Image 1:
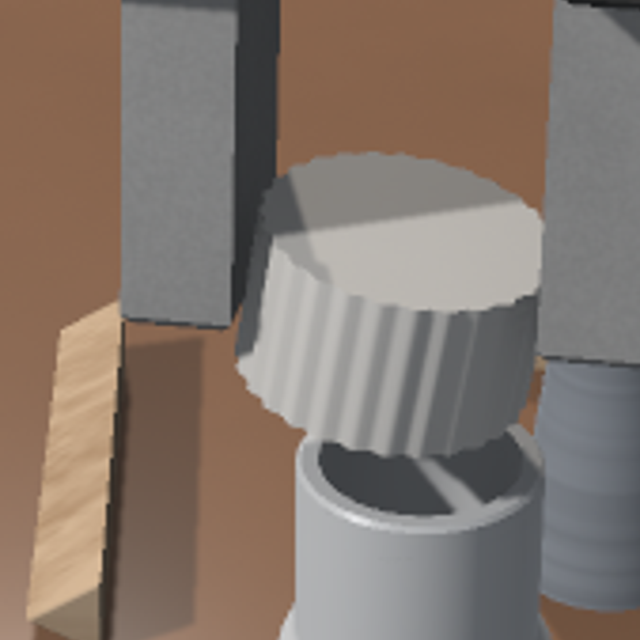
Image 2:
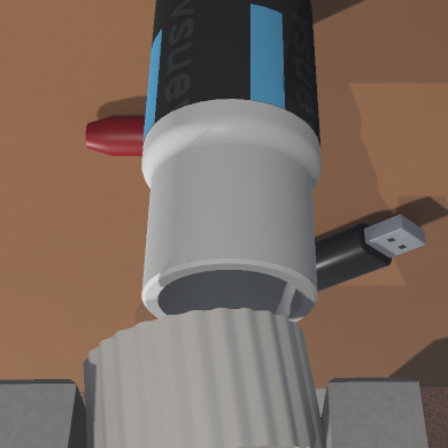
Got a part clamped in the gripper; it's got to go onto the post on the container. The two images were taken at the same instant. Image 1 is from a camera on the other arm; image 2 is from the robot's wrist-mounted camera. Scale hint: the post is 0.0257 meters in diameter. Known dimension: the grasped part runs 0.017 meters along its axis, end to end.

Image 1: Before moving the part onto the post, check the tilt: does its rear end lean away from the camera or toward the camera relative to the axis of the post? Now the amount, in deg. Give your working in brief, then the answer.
If it were straight, the part would be seen about 59° from end-on
It's seen about 57° from end-on
Its rear end leans 59 - 57 = 2° toward the camera, so its leading end points away from the camera
Answer: 2 degrees toward
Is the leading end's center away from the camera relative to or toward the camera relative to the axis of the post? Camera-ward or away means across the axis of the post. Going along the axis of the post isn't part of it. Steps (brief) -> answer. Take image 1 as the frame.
Image 1: leading end at [381, 369], post at [420, 458]
Image 2: leading end at [195, 355], post at [230, 302]
Let g be the gap along the axis, d the offset away from image 1's camera, and s the offset to the right in image 1
s ≈ -4.2 mm
In image 1 it looks 8.8 mm out along the axis: 0.84 g + 0.54 d = 8.8
In image 2 it looks 7.1 mm out along the axis: 0.91 g - 0.41 d - 0.06 s = 7.1
Solving: g = 8.7 mm, d = 2.7 mm
Answer: away
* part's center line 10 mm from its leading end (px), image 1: [398, 286]
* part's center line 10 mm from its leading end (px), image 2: [204, 428]
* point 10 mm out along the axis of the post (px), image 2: [229, 369]
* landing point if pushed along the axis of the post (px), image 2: [197, 296]
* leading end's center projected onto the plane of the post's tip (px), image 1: [380, 442]
